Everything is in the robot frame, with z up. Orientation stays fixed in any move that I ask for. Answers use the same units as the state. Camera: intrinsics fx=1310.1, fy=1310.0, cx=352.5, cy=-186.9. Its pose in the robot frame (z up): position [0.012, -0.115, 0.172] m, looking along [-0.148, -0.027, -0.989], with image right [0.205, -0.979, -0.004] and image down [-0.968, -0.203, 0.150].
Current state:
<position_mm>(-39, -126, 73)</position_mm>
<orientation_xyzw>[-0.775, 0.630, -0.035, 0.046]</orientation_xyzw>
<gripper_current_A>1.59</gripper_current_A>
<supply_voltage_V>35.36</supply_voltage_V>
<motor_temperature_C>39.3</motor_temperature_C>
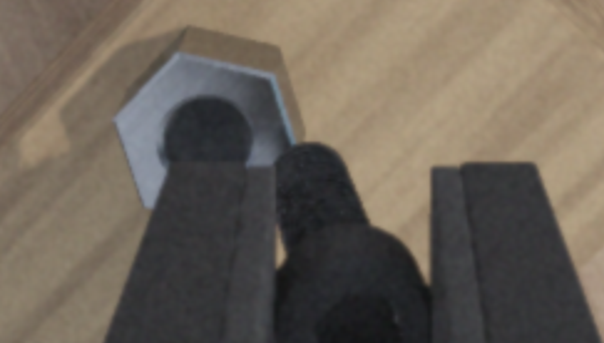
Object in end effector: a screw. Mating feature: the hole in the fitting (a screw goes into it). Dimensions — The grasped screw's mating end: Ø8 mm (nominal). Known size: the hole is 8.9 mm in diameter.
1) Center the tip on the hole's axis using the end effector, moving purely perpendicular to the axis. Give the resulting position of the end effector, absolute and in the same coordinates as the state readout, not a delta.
(-39, -116, 73)
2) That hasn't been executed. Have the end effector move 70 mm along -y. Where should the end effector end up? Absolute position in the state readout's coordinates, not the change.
(-39, -196, 73)
